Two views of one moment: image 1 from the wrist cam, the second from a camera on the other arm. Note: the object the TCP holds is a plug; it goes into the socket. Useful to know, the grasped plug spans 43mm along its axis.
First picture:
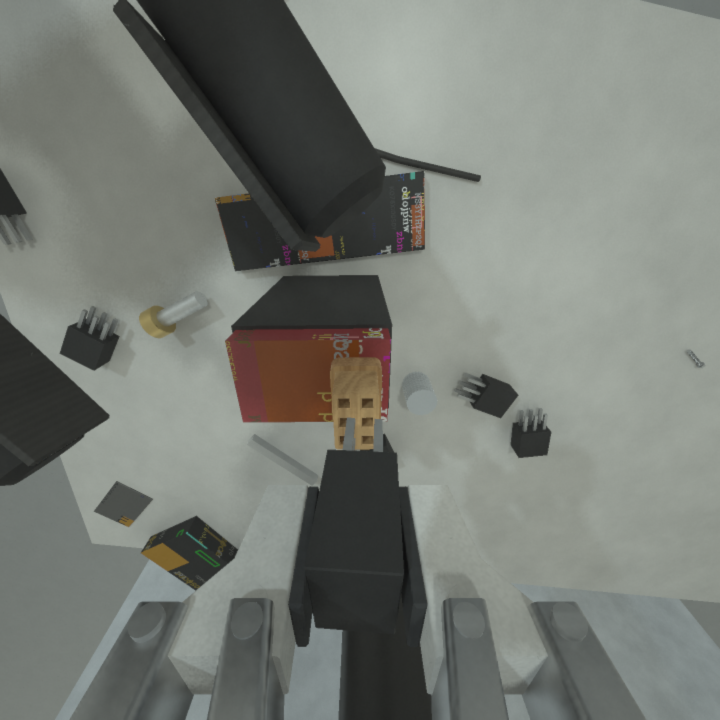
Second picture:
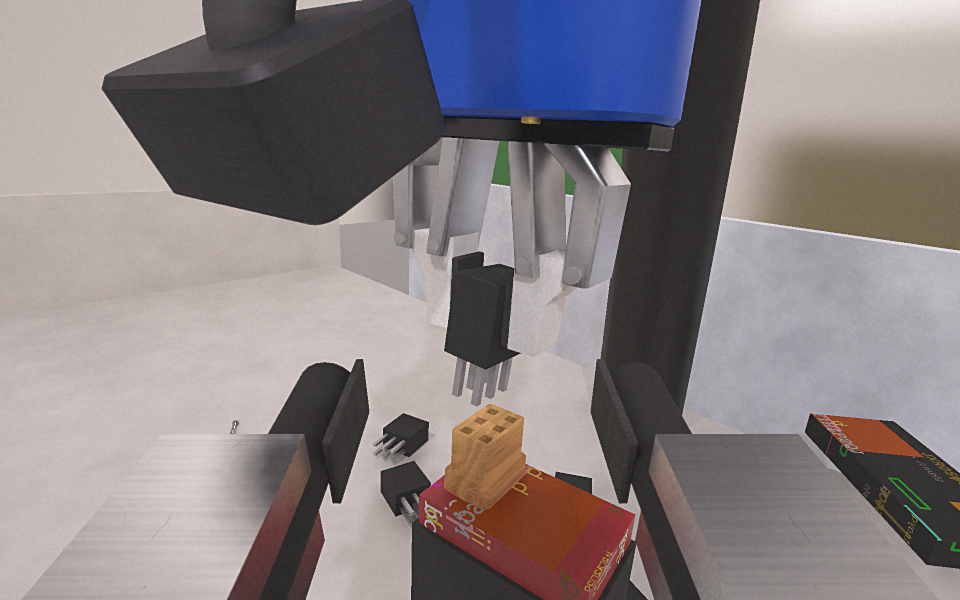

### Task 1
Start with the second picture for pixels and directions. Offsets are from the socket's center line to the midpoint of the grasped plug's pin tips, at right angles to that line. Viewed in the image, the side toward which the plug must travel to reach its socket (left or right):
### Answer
Right
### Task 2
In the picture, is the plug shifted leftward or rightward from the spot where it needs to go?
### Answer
It's shifted leftward.
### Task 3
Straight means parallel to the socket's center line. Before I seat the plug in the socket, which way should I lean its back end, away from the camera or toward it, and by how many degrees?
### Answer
Toward the camera, by 2 degrees.
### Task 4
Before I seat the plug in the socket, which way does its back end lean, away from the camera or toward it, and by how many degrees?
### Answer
Away from the camera, by 2 degrees.
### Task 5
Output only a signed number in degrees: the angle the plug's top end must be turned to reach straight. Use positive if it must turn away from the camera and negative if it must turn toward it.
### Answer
-2
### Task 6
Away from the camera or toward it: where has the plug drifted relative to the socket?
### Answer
Toward it
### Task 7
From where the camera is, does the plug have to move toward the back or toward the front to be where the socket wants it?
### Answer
back
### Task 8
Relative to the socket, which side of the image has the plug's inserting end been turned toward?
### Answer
Left
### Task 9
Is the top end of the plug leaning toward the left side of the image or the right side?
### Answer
Right side
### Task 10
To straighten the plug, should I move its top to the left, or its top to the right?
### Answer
Top to the left
